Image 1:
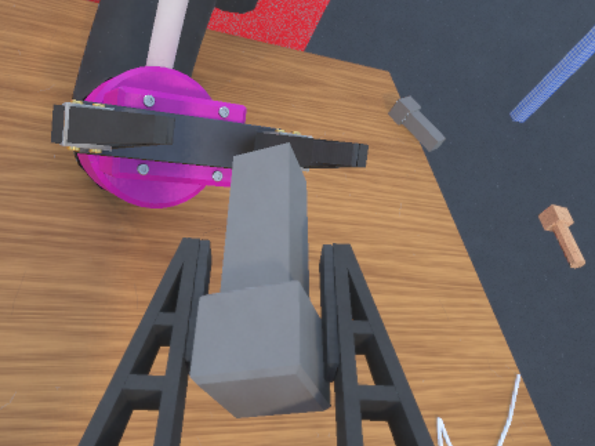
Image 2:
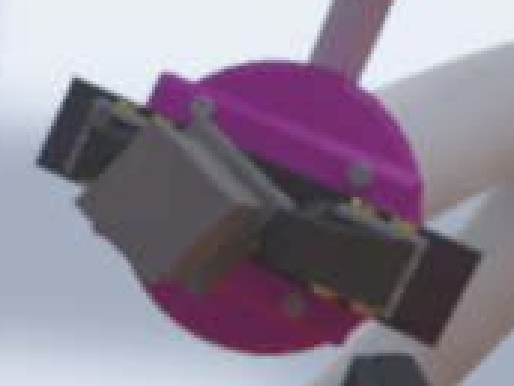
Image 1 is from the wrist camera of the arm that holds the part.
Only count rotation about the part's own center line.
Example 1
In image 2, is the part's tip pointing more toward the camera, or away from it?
Toward
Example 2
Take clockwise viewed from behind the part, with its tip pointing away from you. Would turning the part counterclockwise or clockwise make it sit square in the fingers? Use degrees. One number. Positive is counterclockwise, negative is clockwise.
-21
